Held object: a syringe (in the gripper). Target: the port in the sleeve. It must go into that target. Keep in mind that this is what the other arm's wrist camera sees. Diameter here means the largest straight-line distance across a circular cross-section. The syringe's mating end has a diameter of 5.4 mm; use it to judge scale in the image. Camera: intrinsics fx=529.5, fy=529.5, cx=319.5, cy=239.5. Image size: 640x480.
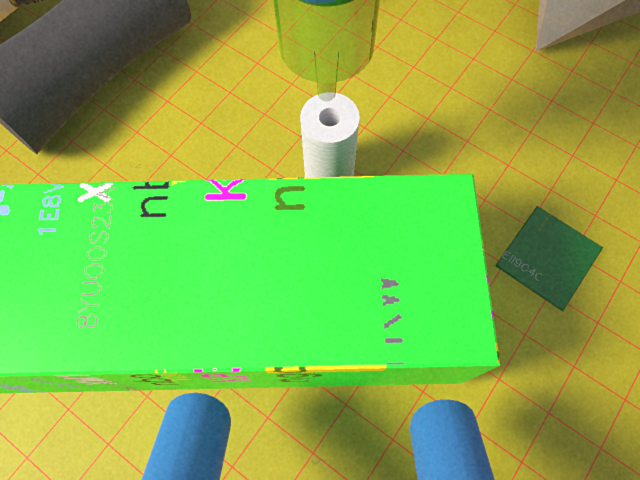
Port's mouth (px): (329, 117)
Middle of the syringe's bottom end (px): (326, 94)
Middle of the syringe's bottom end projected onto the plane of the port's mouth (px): (326, 118)
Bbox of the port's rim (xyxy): [318, 107, 341, 126]
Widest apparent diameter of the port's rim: 22 px
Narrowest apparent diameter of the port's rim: 19 px
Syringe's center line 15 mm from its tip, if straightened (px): (326, 50)
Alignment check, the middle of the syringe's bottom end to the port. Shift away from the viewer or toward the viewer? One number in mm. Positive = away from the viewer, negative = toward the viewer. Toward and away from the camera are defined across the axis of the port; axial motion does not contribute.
0.5
